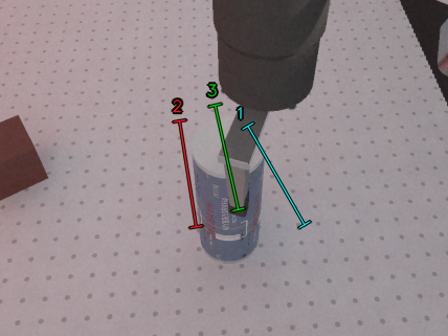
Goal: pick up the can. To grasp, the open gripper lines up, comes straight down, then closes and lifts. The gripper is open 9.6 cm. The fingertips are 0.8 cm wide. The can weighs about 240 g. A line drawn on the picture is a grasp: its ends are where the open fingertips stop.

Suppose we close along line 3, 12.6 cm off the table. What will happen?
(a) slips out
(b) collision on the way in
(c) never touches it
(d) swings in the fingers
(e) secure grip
e
